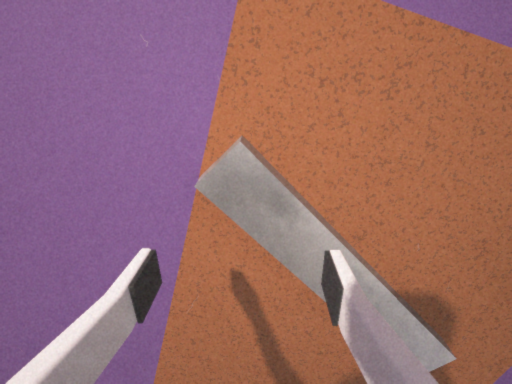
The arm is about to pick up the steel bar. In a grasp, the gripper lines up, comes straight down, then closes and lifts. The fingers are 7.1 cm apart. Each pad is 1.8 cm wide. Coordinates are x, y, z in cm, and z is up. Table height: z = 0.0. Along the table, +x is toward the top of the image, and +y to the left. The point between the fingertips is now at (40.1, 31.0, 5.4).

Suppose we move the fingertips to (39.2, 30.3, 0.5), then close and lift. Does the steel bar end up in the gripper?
No

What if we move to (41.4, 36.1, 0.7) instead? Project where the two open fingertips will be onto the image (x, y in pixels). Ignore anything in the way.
(98, 193) and (219, 193)

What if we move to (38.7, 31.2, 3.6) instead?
(173, 264) and (309, 265)
